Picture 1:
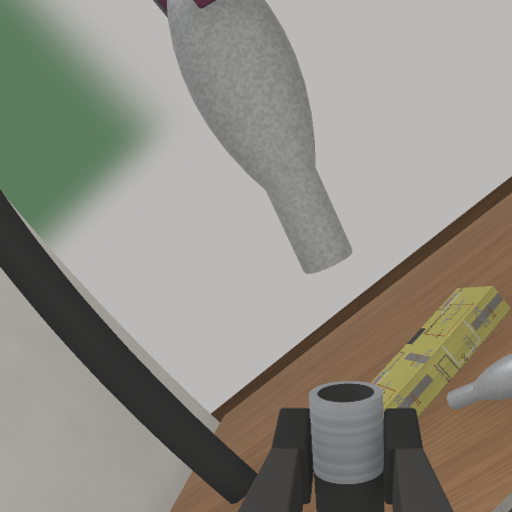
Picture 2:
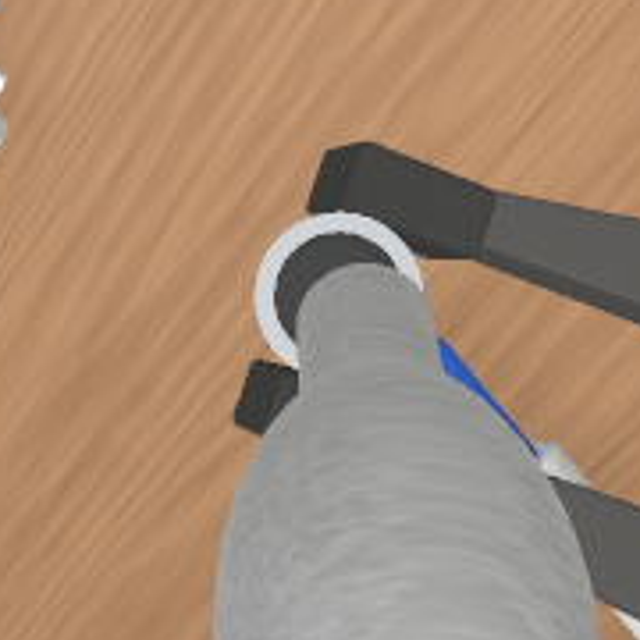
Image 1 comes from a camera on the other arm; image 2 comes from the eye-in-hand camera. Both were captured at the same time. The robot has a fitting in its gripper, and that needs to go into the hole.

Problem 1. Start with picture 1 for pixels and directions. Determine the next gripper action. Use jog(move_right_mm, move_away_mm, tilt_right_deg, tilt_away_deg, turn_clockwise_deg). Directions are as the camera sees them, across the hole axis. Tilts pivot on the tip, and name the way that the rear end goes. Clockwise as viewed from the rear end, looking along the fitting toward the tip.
jog(2.7, 1.7, 22, 7, 0)
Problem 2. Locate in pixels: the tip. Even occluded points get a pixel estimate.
(328, 262)
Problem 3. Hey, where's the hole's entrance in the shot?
(345, 392)
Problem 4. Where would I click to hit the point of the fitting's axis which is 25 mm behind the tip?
(281, 158)
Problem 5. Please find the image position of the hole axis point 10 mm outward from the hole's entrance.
(344, 351)
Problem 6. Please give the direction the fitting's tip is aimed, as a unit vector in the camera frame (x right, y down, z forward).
[0.40, 0.86, 0.31]
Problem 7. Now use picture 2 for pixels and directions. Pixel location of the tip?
(364, 324)
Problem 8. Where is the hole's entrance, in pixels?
(339, 296)
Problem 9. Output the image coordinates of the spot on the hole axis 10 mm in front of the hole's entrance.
(343, 294)
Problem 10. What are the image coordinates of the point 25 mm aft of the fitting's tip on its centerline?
(381, 453)
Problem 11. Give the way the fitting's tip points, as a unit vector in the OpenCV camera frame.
[-0.05, -0.40, 0.92]
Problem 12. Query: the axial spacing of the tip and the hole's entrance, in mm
30.7 mm
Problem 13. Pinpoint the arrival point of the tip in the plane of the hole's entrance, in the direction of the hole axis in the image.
(347, 327)
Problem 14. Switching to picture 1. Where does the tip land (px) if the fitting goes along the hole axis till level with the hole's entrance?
(334, 395)
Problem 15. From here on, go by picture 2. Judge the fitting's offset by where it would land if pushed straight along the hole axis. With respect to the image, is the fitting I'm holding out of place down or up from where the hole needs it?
down
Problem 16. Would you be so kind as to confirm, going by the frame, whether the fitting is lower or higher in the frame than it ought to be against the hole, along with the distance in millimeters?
Lower, 3.1 mm
